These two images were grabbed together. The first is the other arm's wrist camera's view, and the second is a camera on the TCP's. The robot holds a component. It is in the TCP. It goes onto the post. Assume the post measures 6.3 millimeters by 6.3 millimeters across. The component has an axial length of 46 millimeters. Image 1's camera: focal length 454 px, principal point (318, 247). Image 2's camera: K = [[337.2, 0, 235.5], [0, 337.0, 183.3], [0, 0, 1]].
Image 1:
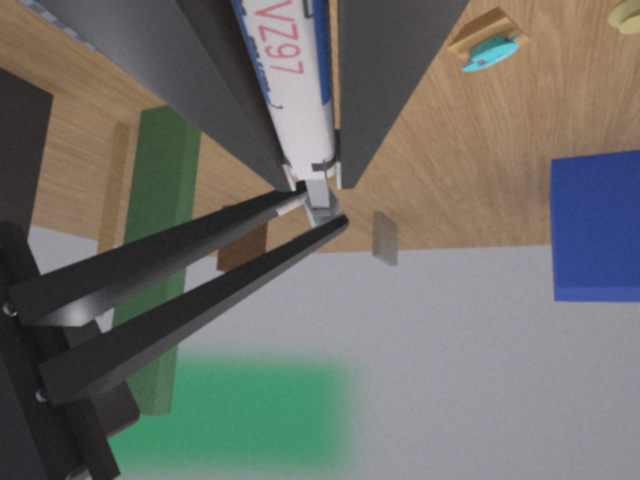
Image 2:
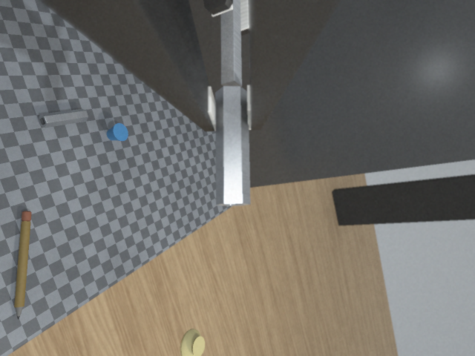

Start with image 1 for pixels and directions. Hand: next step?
It's lined up and straight, so push it straight on.
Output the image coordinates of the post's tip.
(320, 199)
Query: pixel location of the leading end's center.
(321, 201)
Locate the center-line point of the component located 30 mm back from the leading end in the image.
(324, 219)
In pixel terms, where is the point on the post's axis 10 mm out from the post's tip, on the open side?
(322, 206)
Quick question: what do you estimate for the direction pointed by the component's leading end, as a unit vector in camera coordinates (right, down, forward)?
[-0.05, -0.17, -0.98]
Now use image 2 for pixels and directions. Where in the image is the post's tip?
(231, 85)
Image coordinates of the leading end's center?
(231, 91)
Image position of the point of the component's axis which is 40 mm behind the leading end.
(233, 190)
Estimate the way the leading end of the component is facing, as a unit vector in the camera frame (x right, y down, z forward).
[-0.01, -0.99, 0.14]
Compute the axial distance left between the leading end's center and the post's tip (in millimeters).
2.6 mm
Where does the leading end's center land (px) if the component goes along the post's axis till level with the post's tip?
(231, 85)
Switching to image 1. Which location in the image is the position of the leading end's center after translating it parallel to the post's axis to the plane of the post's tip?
(320, 199)
